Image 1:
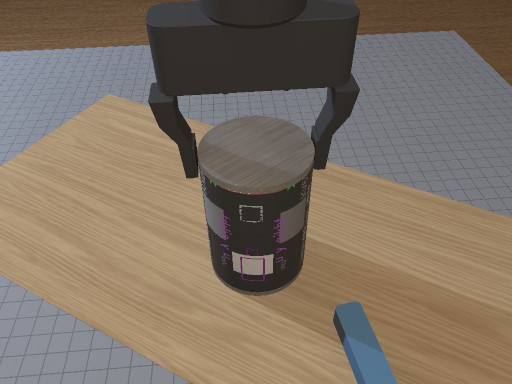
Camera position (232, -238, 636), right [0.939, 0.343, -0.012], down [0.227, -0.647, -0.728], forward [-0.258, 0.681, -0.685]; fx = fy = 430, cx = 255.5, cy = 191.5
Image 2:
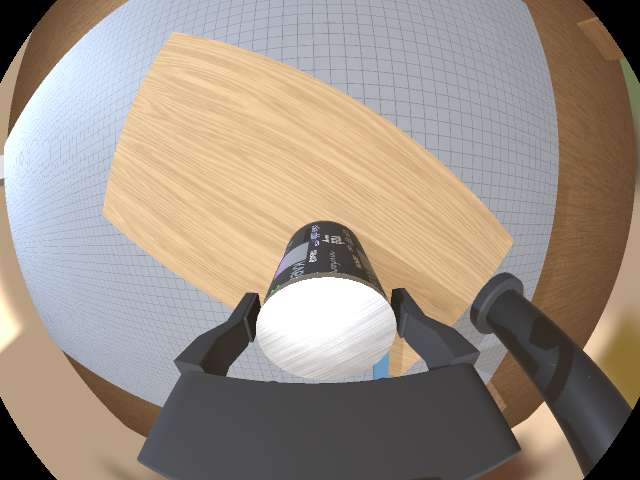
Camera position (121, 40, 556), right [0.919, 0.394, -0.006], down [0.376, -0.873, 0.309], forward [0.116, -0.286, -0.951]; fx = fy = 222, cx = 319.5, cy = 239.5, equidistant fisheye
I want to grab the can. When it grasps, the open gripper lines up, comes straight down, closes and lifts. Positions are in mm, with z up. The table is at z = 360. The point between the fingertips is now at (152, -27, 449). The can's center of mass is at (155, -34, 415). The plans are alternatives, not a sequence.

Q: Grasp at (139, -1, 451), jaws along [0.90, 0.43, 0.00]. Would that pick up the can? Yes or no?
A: No

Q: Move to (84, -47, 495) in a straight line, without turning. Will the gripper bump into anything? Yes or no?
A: Yes
